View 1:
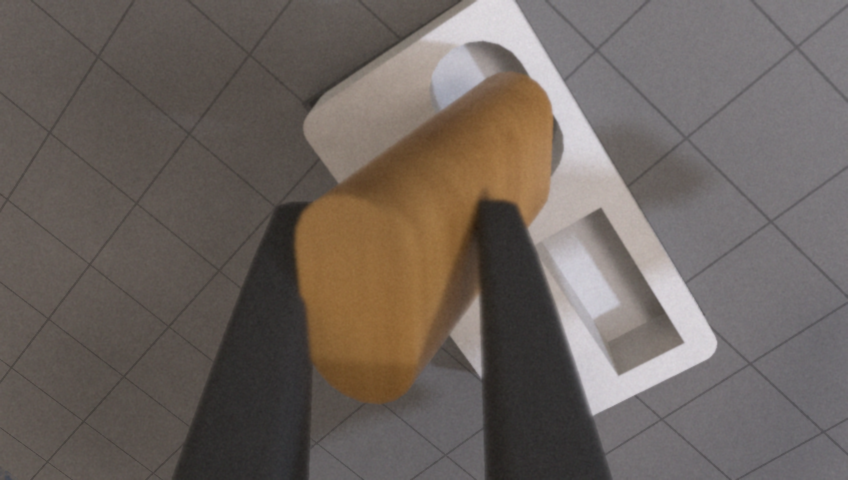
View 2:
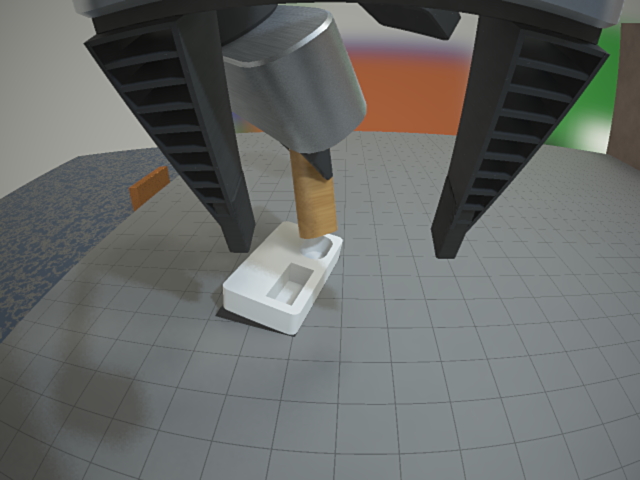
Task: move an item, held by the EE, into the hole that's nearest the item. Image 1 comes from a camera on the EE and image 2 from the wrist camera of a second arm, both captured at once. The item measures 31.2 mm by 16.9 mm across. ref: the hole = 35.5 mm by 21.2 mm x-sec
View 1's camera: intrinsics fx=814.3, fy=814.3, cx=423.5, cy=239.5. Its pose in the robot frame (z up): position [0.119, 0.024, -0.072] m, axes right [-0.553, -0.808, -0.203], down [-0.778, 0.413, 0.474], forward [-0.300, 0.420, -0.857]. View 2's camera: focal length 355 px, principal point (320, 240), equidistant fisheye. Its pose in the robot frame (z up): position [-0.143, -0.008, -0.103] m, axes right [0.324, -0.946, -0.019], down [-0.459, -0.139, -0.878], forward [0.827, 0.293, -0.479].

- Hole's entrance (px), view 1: (497, 119)
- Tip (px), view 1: (510, 149)
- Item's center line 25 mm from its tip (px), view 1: (466, 193)
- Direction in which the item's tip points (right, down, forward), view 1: [0.39, -0.40, 0.83]
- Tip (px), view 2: (318, 232)
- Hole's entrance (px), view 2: (316, 246)
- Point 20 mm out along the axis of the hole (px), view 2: (320, 223)
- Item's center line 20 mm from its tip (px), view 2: (315, 206)
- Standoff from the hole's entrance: 14.2 mm
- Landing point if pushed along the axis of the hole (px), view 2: (315, 248)
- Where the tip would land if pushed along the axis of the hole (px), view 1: (507, 130)
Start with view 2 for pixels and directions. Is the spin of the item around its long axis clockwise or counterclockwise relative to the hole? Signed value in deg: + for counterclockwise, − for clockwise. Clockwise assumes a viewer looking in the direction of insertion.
-33
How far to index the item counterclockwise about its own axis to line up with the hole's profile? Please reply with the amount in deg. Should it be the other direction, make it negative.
+33
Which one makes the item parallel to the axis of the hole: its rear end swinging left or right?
Right
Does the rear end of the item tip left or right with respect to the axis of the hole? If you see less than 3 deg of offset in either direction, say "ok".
Left
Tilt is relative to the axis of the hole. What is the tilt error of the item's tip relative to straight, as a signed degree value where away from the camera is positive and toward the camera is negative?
-13°
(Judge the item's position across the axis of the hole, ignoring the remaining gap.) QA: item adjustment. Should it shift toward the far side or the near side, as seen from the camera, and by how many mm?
Far side, 3.2 mm
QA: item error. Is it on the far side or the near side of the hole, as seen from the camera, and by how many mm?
Near side, 3.2 mm
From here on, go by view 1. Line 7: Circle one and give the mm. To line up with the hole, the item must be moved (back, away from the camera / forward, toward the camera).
Forward, toward the camera, 2.7 mm
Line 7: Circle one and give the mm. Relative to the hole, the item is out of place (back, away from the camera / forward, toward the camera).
Back, away from the camera, 2.7 mm
